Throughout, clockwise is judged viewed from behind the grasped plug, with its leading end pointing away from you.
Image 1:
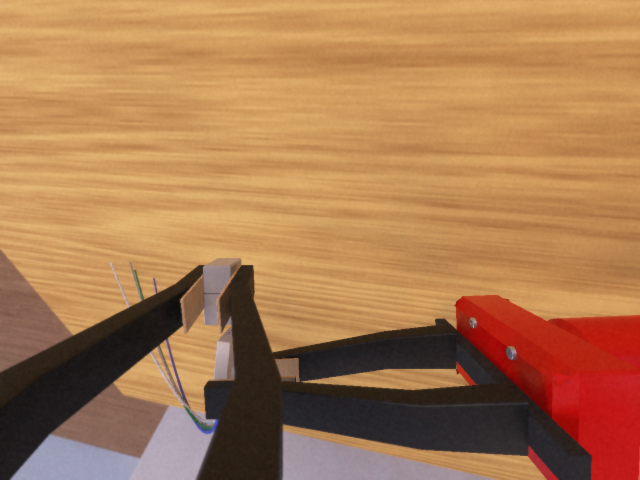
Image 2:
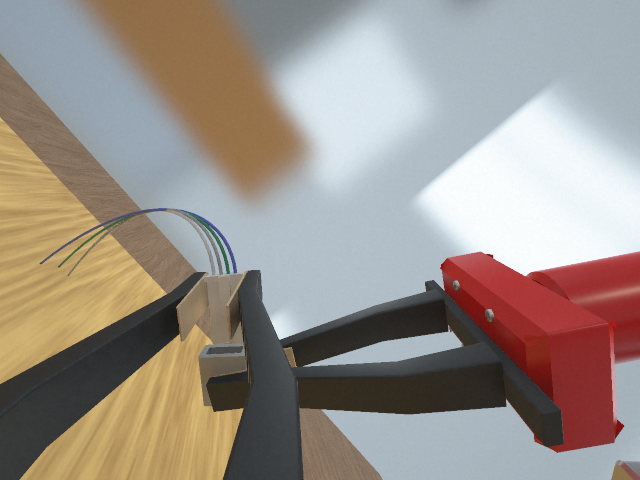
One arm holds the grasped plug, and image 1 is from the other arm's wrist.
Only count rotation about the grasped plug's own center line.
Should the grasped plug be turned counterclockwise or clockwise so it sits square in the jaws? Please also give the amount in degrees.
5° clockwise
